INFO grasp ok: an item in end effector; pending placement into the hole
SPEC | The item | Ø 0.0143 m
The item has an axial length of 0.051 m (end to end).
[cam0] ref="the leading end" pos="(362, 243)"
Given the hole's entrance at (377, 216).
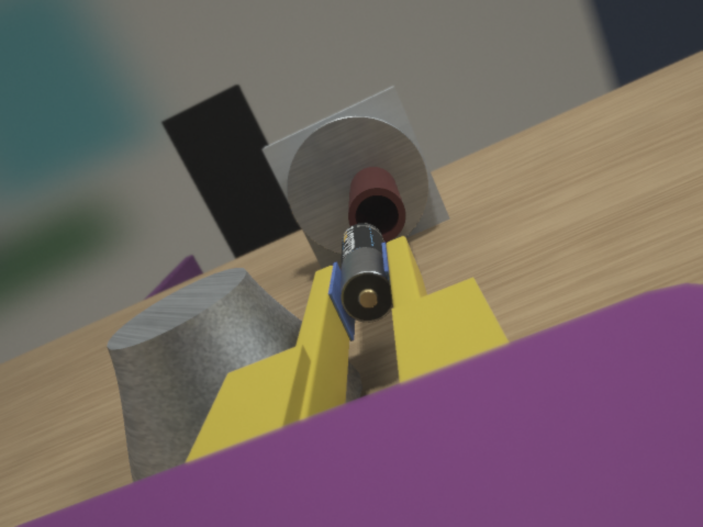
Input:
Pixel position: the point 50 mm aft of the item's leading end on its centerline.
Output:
(368, 297)

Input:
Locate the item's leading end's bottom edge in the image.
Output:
(362, 263)

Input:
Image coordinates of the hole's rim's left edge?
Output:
(355, 216)

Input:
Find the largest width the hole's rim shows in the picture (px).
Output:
43 px

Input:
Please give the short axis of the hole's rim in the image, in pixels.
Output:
42 px

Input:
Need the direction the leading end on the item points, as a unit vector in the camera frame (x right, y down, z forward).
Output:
[-0.01, -0.31, 0.95]

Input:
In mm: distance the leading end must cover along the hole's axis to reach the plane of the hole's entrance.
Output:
Unclear from nearly end-on: roughly 0 to 21 mm. A side view would help.

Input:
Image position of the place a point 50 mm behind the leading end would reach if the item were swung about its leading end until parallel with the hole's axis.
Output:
(364, 296)

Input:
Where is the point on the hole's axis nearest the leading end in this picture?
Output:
(378, 227)

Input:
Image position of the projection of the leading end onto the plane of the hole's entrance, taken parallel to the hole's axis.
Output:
(362, 231)

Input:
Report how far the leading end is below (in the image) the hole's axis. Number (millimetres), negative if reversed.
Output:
5.7

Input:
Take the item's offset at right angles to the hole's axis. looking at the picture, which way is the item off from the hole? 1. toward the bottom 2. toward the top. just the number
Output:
1

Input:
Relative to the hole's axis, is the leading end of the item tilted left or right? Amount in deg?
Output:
left, 1.1°

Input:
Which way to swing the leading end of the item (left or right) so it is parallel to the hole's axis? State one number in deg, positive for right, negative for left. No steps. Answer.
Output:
1.1

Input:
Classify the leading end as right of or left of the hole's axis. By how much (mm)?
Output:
left, 5.3 mm

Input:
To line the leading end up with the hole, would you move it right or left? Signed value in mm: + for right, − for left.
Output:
5.3
